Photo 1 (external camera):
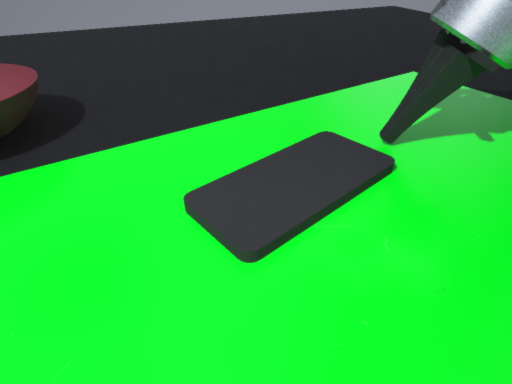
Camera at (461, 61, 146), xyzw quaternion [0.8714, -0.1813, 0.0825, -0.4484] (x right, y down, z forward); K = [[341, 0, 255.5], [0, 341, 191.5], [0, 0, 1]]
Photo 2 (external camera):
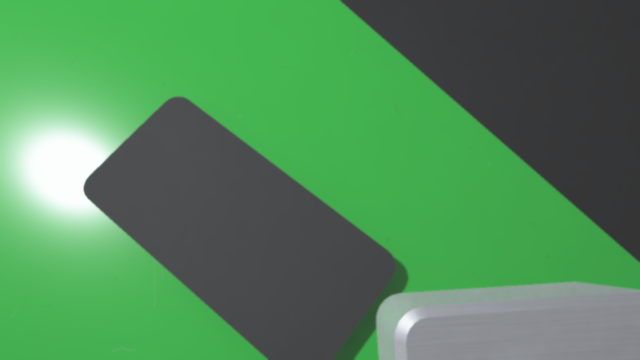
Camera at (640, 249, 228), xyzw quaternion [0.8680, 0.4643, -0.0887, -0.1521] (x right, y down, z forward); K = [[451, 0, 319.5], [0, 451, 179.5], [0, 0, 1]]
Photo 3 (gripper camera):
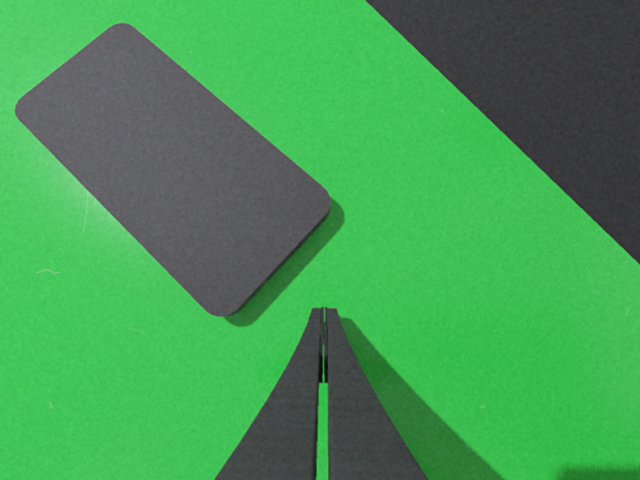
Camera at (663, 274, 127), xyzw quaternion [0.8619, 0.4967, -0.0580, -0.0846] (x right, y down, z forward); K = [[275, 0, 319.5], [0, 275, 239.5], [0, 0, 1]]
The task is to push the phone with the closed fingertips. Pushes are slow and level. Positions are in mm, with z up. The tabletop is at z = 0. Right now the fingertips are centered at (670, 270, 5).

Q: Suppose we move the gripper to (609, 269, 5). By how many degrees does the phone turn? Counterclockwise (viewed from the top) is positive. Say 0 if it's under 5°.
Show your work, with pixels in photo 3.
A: The push goes from (324, 318) to (256, 200).
In photo 3, it goes mostly up.
The center of mass is at (170, 156).
The push's line passes right of the center of mass.
Pushing up, right of the center of mass, turns it counterclockwise.
Answer: 8

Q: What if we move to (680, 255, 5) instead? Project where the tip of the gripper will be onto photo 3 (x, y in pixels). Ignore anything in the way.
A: (305, 357)

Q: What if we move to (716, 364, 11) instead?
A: (580, 299)
